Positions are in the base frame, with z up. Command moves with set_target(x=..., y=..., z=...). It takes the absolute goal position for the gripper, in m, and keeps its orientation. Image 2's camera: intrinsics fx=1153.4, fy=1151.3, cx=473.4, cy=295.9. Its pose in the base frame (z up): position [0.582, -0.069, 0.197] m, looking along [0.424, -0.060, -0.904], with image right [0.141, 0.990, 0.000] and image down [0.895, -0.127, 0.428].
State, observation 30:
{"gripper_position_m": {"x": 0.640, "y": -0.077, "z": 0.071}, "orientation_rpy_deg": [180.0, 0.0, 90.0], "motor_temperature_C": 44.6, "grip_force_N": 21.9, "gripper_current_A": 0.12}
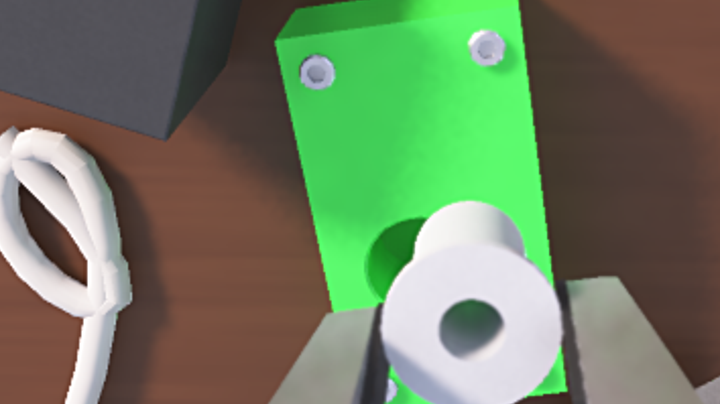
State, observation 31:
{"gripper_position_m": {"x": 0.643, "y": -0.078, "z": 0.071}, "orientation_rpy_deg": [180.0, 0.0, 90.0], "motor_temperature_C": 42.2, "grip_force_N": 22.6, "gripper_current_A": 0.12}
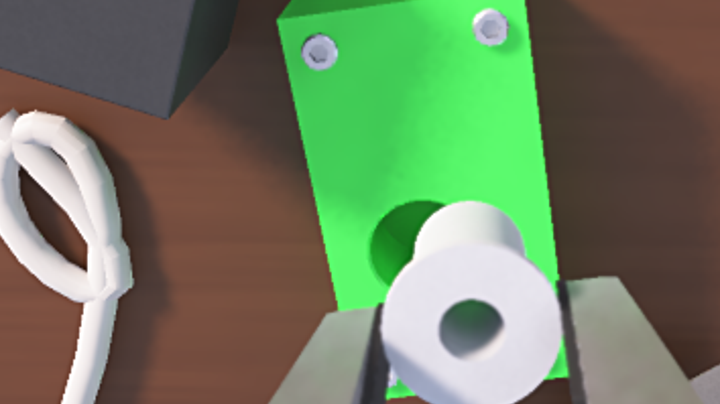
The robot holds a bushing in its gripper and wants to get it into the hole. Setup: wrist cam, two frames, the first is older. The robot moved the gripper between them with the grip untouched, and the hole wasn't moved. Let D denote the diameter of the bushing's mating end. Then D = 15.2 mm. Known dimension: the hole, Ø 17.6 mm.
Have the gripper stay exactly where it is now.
set_target(x=0.643, y=-0.078, z=0.071)

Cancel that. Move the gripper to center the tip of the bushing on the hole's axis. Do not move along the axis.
set_target(x=0.653, y=-0.087, z=0.071)

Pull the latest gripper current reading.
0.12 A
